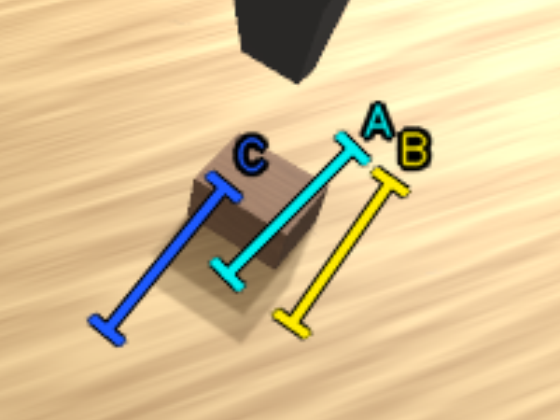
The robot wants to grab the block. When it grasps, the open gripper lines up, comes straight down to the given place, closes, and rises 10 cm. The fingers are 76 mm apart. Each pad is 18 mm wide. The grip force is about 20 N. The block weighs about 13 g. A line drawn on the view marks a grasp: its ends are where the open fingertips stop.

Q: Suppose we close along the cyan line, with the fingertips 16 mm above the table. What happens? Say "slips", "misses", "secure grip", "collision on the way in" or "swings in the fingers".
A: secure grip
